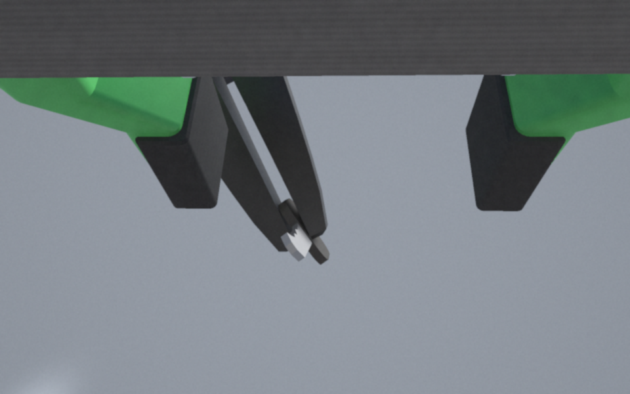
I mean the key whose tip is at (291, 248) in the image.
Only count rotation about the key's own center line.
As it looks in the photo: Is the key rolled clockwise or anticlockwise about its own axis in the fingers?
Anticlockwise
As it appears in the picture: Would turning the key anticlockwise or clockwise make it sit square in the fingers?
Clockwise
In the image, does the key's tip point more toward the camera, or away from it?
Toward
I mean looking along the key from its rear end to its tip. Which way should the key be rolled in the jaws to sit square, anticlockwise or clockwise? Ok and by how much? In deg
Anticlockwise, 10 degrees
